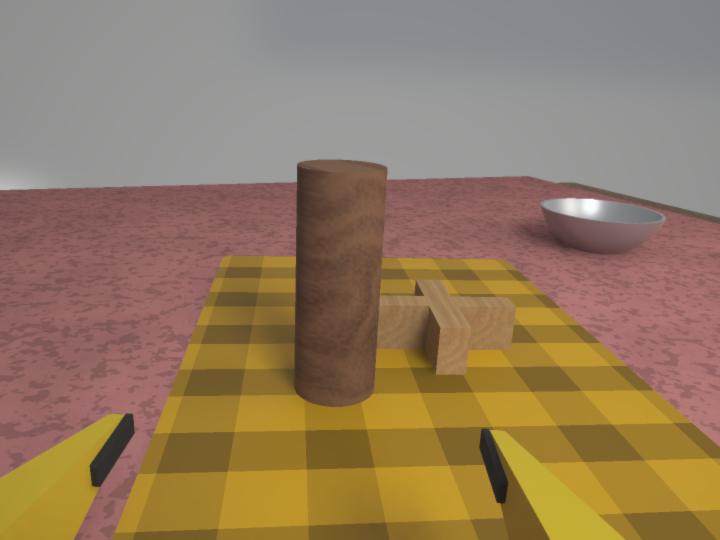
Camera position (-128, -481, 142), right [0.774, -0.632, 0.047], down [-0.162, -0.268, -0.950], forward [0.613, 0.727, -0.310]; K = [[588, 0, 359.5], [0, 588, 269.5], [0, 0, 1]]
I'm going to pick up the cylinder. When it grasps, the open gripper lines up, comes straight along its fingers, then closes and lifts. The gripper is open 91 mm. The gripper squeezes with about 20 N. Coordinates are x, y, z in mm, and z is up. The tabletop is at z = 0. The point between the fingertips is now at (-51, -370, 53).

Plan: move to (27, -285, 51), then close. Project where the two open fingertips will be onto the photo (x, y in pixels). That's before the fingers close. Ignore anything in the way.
(241, 284) and (443, 293)

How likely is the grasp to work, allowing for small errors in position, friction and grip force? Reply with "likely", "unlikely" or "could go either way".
likely

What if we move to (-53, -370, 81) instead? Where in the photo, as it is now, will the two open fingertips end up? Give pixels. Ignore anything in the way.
(119, 325) and (487, 342)

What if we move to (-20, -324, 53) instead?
(177, 334) and (434, 345)

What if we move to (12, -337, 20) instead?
(274, 405) and (508, 415)

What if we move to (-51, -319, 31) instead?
(85, 408) and (355, 420)

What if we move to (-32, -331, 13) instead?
(157, 454) and (415, 465)

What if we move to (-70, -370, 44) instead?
(61, 479) and (427, 494)

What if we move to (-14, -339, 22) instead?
(214, 424) and (469, 435)

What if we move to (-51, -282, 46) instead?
(52, 330) and (294, 341)
